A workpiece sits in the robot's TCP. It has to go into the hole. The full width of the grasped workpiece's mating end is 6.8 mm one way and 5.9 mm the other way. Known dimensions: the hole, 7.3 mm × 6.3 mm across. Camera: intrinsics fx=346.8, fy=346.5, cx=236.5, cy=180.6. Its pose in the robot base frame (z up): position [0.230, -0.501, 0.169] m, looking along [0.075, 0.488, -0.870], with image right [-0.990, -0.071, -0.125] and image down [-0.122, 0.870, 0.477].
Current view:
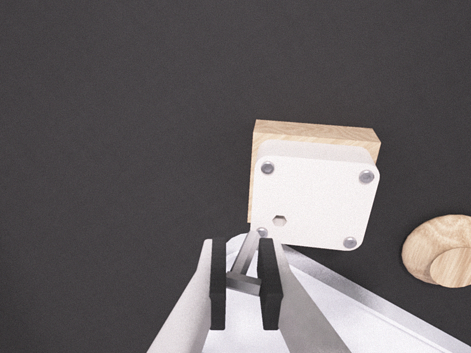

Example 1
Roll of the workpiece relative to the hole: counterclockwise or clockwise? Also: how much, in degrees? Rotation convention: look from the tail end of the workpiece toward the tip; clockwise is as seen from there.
0°

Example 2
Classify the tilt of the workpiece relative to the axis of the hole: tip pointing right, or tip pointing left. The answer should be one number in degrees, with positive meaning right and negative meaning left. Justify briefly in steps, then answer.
Tip at [253, 235]
30 mm back along its center line: [234, 281]
If it were straight, that would be at [247, 283]
The difference has a component of 13.3 px left
At about 2.58 px/mm, that's 13.3 / 2.58 = 5.2 mm
Its tail end leans asin(5.2 / 30) = 10° that way, so its tip points right
=> 10

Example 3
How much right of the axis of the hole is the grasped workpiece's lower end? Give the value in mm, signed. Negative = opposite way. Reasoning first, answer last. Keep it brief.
Tip at [253, 235], hole at [279, 221]
Gap along the axis ≈ 4.5 mm
Pushed straight in, it lands at [254, 229]
Its miss has a component of 24.0 px left
Scale that way ≈ 2.15 px/mm
Offset = 24.0 / 2.15 = 11.2 mm
=> -11.2

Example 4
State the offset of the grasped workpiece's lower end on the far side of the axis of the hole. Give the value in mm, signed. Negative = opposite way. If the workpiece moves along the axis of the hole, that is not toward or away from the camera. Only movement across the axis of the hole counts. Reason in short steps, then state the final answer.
Tip at [253, 235], hole at [279, 221]
Gap along the axis ≈ 4.5 mm
Pushed straight in, it lands at [254, 229]
Its miss has a component of 11.0 px away from the camera
Scale that way ≈ 1.75 px/mm
Offset = 11.0 / 1.75 = 6.3 mm
=> 6.3

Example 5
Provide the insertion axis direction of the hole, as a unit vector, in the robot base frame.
[0.00, 0.00, -1.00]

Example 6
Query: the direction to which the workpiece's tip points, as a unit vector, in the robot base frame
[-0.17, -0.01, -0.99]

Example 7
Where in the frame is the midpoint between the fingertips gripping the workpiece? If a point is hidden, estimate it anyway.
[241, 254]

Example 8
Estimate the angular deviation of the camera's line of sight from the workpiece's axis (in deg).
40

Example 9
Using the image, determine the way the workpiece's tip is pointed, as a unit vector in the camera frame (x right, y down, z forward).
[0.29, -0.46, 0.84]

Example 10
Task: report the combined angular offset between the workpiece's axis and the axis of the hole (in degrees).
10
